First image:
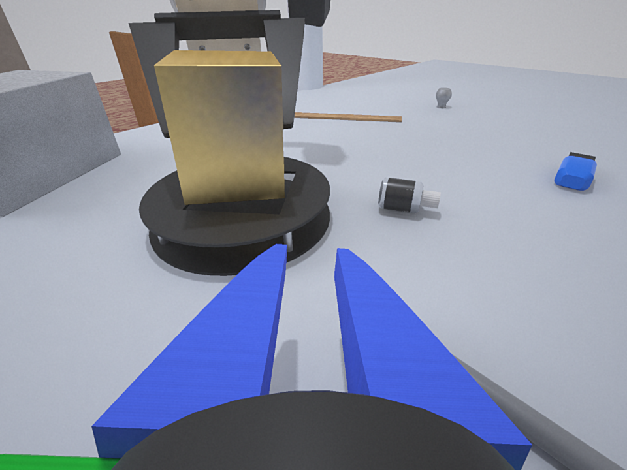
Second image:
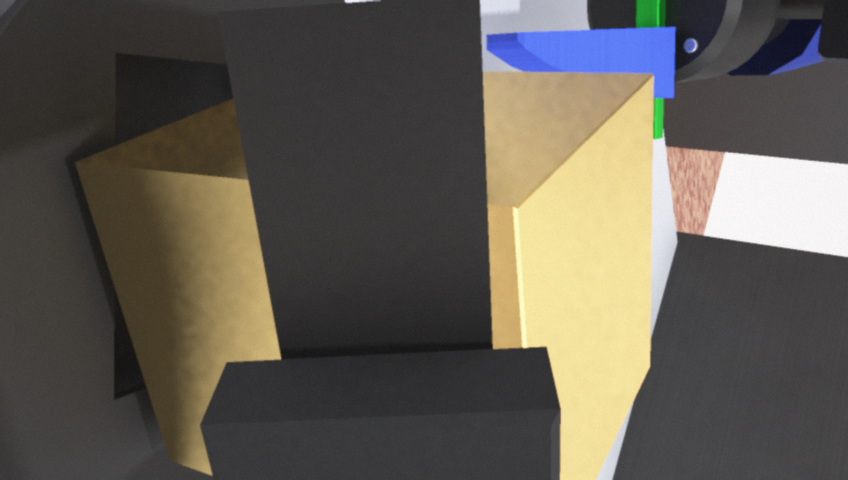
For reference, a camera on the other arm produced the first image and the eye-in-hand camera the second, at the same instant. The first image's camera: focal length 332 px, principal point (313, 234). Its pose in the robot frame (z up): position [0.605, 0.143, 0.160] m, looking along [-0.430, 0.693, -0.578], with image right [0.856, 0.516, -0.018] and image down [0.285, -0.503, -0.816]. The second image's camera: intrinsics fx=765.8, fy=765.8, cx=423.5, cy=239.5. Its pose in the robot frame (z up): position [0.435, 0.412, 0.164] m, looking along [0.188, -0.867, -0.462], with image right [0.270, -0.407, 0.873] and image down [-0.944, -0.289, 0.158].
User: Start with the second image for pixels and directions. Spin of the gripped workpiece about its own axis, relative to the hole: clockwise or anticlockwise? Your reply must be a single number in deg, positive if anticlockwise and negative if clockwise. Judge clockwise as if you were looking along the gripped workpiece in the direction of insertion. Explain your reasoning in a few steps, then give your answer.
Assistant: Across its leading end, its midline runs from (207, 108) to (269, 373)
Matched to the hole, that would run from (241, 102) to (240, 391)
So it's rolled about 18° anticlockwise
Answer: 18
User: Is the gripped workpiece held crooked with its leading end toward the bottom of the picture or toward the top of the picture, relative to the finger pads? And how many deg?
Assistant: Down, 3 degrees
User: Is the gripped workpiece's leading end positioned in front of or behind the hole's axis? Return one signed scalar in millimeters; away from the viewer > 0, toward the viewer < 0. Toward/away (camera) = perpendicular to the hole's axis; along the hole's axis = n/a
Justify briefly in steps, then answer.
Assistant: The second image: leading end at (240, 251), hole at (237, 216)
The first image: leading end at (236, 180), hole at (244, 188)
Let g be the gap along the axis, d the offset away from the second image's camera, and s the offset downward in the second image
s ≈ 6.9 mm
In the second image it looks 2.0 mm out along the axis: 0.75 g + 0.66 d - 0.02 s = 2.0
In the first image it looks 6.1 mm out along the axis: 0.89 g - 0.37 d + 0.26 s = 6.1
Solving: g = 4.2 mm, d = -1.5 mm
Answer: -1.5
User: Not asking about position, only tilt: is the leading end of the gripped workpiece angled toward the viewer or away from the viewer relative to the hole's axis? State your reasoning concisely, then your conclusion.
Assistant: If it were straight, the gripped workpiece would be seen about 49° from end-on
It's seen about 48° from end-on
Its back end leans 49 - 48 = 1° toward the viewer, so its leading end points away from the viewer
Answer: Away
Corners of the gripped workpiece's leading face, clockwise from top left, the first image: (194, 165), (275, 161), (284, 198), (184, 205)
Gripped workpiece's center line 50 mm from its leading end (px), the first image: (227, 104)
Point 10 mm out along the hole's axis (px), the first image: (242, 175)
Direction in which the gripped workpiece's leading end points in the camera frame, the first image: [-0.03, 0.82, 0.57]
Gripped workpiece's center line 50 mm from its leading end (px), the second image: (460, 287)
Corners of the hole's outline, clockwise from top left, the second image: (115, 52), (331, 75), (318, 325), (113, 400)
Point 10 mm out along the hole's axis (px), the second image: (274, 223)
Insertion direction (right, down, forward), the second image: [-0.87, -0.16, 0.46]
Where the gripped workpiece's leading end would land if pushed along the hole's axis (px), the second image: (225, 248)
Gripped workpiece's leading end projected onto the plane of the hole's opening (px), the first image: (237, 186)
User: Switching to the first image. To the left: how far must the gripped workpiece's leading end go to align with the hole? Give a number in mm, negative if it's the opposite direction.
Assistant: -4.7
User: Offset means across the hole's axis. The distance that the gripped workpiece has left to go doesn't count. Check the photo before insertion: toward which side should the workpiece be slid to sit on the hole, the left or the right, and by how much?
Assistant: The right, 4.7 mm
